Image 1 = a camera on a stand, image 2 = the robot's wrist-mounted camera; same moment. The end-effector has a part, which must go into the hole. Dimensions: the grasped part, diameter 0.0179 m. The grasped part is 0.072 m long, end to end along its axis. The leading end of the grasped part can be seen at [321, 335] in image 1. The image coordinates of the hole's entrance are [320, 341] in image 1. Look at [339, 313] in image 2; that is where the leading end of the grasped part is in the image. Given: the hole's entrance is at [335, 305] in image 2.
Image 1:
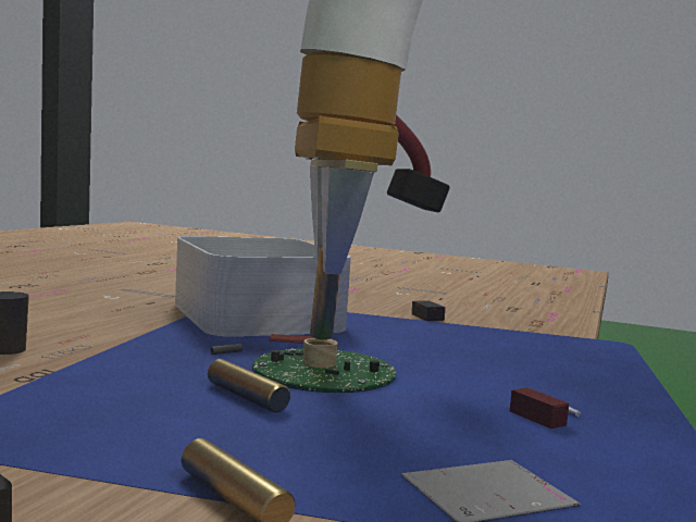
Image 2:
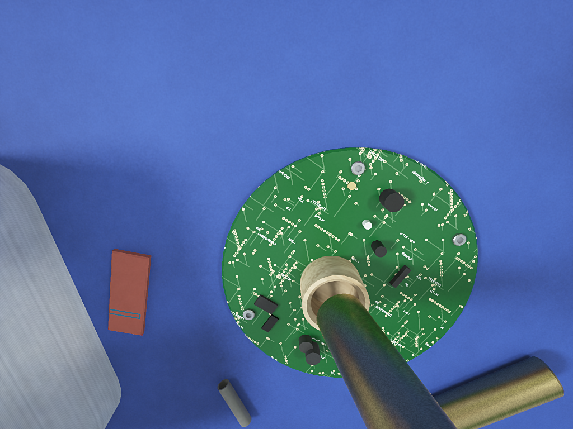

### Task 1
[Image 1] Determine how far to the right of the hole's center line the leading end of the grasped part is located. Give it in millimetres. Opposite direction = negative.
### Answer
-0.1
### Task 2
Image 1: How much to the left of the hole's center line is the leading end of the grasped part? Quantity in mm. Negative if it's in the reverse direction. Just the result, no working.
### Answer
0.1
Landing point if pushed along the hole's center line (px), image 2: [336, 305]
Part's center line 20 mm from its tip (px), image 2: [362, 351]
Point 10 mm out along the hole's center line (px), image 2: [340, 321]
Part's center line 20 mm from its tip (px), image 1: [323, 311]
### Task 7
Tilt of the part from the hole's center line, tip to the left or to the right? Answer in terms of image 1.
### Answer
Left
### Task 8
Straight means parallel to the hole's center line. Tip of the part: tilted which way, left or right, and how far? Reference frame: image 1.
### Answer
3° to the left
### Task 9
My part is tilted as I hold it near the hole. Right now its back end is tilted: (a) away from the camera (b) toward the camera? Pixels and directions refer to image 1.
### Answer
b
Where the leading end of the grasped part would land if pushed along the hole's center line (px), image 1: [320, 342]
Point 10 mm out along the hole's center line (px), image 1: [321, 329]
